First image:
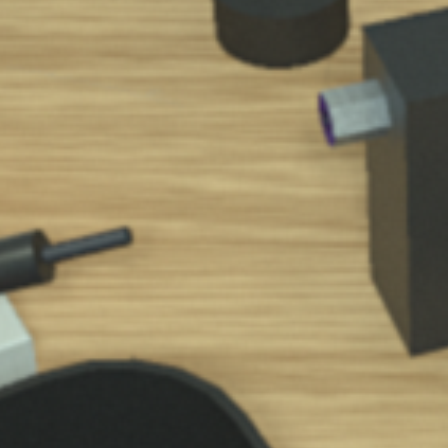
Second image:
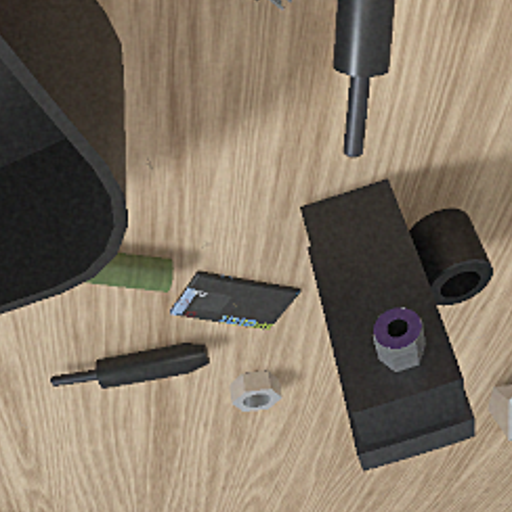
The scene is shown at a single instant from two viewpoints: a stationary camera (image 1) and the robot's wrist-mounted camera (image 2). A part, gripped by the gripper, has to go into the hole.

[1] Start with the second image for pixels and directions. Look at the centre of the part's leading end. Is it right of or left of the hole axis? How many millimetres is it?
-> Left, 1.0 mm
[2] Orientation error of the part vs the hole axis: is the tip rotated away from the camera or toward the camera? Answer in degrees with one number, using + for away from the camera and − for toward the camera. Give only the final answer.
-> -21
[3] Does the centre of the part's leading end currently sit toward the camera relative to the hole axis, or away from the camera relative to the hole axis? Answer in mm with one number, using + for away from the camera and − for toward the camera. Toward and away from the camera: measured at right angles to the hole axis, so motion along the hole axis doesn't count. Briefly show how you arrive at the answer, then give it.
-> The second image: tip at [352, 155], hole at [397, 328]
The first image: tip at [130, 235], hole at [326, 120]
Let g be the gap along the axis, d the offset away from the second image's camera, and s the offset to the right in the second image
s ≈ -1.0 mm
In the second image it looks 35.2 mm out along the axis: 0.51 g + 0.86 d + 0.01 s = 35.2
In the first image it looks 41.1 mm out along the axis: 0.98 g + 0.15 d + 0.15 s = 41.1
Solving: g = 39.4 mm, d = 17.6 mm
Answer: 17.6
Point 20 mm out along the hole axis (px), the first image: [224, 142]
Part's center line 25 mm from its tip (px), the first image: [10, 263]
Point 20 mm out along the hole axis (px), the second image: [387, 279]
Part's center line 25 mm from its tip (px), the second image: [363, 32]
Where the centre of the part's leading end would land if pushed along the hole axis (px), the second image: [379, 267]
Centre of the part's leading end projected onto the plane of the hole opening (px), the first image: [328, 188]
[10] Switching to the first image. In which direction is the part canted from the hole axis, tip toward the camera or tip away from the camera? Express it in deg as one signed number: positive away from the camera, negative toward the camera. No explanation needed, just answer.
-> -27
